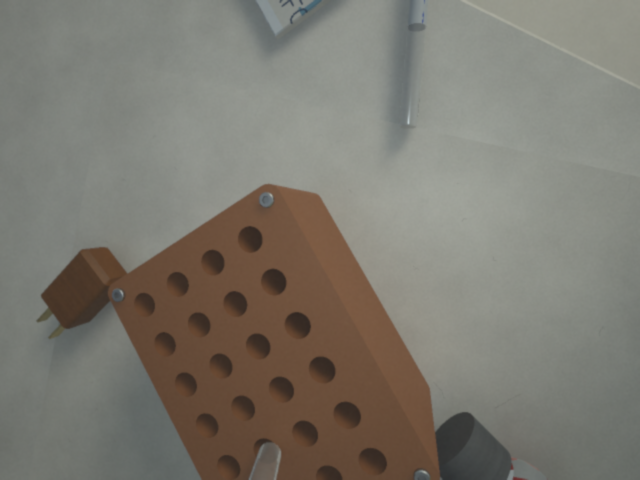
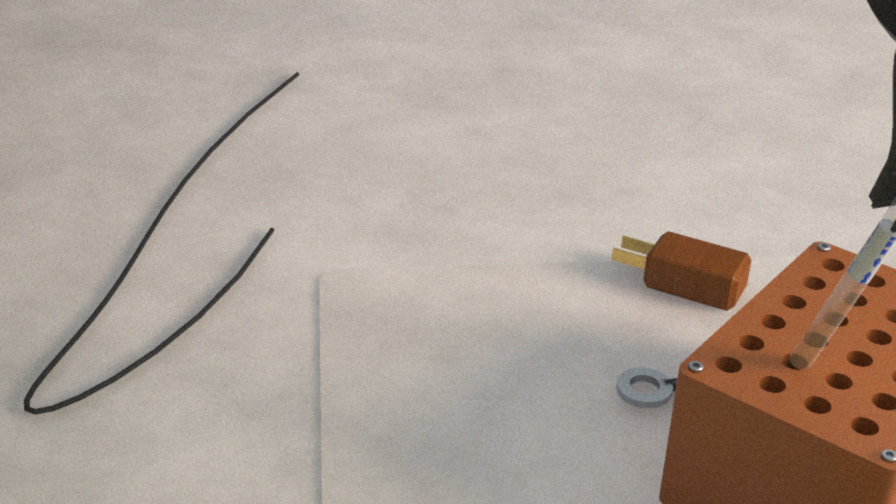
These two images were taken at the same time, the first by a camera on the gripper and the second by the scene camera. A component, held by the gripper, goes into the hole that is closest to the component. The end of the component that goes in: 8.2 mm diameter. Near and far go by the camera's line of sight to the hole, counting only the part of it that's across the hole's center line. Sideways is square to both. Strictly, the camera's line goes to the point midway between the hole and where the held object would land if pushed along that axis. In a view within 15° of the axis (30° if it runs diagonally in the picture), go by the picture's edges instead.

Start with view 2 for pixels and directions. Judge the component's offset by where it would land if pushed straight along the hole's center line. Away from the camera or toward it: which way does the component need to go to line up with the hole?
away
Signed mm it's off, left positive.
-1.7 mm
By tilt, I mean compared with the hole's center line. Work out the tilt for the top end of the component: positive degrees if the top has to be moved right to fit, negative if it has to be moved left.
-17°
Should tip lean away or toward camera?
toward
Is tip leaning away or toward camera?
away
